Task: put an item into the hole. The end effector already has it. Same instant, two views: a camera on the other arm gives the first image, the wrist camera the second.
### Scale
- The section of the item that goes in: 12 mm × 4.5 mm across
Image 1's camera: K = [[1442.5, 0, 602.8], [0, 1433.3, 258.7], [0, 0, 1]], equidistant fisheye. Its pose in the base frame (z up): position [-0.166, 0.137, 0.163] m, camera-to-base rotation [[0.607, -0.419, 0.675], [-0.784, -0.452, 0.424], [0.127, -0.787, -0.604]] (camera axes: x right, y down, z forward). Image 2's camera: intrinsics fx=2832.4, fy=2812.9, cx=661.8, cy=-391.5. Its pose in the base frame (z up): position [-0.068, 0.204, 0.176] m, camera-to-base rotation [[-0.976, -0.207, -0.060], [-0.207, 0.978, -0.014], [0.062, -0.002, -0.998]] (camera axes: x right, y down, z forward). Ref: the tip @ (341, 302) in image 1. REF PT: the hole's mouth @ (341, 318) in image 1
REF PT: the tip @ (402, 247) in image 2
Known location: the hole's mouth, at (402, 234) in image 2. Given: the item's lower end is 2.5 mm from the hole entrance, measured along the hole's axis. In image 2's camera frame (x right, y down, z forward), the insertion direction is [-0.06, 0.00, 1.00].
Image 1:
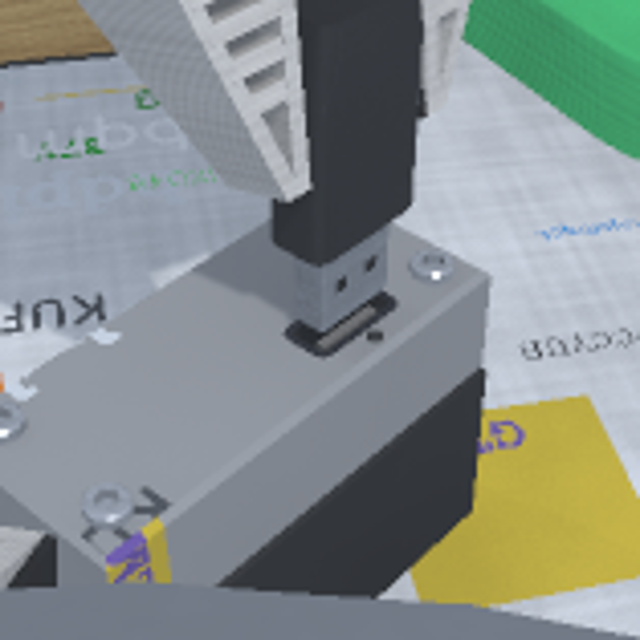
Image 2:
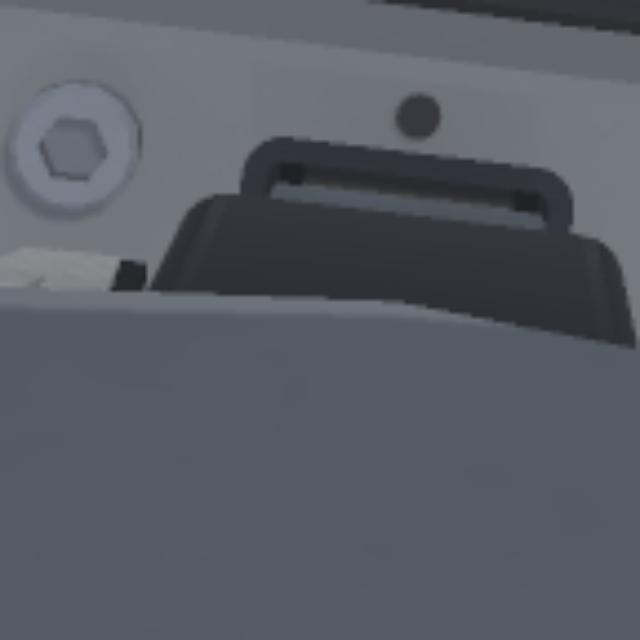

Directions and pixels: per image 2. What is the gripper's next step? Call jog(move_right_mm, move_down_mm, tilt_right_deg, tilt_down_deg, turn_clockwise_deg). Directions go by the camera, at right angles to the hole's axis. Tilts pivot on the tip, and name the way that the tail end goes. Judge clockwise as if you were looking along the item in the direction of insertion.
jog(-0.1, 0.0, 0, 0, 0)
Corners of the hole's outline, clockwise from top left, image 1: (290, 333), (359, 285), (391, 302), (322, 353)
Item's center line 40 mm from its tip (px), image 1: (349, 13)
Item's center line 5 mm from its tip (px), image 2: (399, 274)
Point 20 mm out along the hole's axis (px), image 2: (387, 350)
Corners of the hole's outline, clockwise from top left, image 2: (269, 160), (551, 194), (535, 309), (253, 275)
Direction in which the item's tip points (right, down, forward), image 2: [-0.06, 0.00, 1.00]
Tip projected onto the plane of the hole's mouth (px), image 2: (404, 235)
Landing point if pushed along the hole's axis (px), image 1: (341, 318)
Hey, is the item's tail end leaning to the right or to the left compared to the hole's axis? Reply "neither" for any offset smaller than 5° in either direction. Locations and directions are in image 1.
neither
